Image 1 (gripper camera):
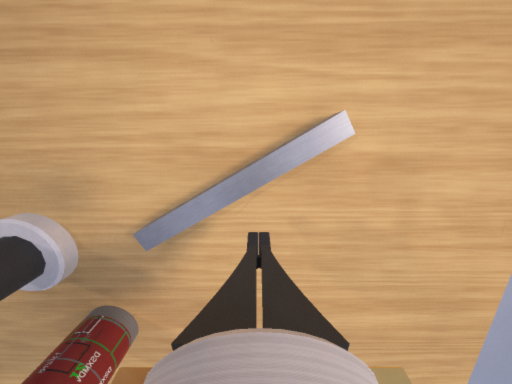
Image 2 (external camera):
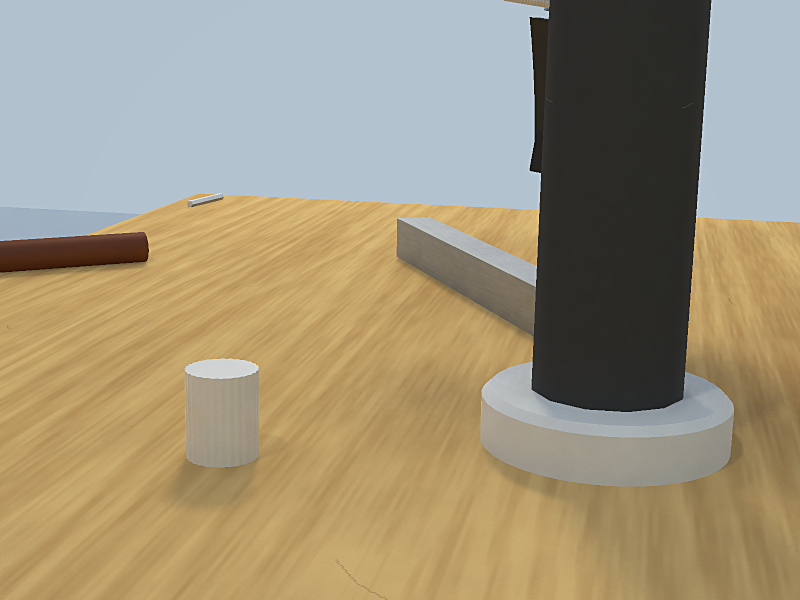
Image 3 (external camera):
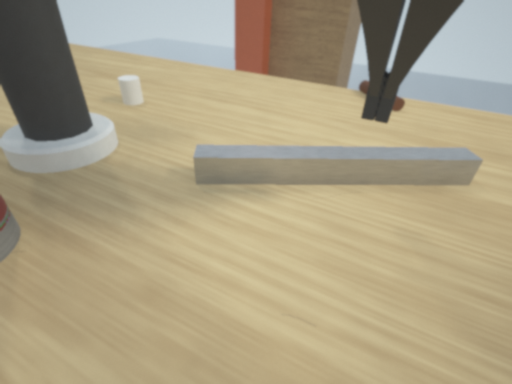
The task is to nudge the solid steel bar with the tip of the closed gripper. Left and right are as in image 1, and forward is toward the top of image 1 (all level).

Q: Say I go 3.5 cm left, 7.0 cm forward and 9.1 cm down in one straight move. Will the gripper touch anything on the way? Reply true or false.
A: true
